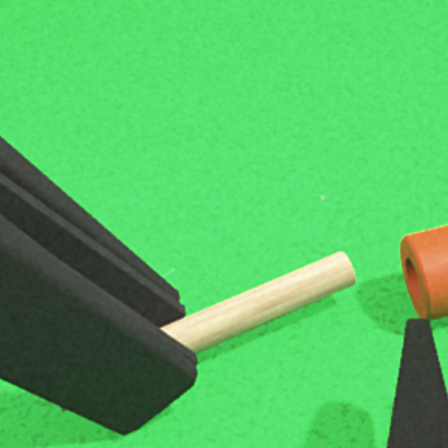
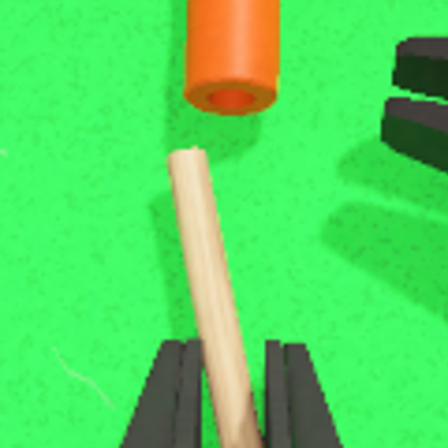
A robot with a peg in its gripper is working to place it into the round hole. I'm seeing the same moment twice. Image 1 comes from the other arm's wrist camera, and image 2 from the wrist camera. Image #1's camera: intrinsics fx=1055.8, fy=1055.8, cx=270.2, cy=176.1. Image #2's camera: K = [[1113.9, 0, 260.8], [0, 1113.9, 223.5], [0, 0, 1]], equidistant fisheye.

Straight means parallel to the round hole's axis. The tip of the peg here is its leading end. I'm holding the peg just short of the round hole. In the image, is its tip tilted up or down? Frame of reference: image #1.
Up

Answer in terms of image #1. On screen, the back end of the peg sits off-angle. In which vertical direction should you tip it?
Up

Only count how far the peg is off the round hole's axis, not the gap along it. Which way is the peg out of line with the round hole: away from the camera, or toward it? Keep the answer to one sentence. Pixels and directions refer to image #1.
It is out of line away from the camera.

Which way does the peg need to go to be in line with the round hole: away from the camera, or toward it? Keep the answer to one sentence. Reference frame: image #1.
It needs to go toward the camera.

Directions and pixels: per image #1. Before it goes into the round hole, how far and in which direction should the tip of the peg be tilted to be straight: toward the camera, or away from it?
7.8° toward the camera
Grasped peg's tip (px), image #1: (347, 268)
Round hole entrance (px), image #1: (412, 279)
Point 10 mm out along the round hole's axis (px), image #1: (342, 296)
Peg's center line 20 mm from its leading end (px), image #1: (216, 324)
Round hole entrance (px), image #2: (231, 98)
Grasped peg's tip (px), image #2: (185, 155)
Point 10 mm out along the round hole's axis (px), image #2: (229, 173)
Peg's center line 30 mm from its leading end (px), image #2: (231, 393)
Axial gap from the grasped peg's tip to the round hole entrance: 7.7 mm
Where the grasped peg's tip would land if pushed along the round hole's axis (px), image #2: (187, 98)
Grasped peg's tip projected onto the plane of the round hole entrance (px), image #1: (400, 255)

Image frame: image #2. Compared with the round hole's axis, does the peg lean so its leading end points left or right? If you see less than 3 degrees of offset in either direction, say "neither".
Left

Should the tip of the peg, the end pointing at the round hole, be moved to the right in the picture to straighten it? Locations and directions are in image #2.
Yes
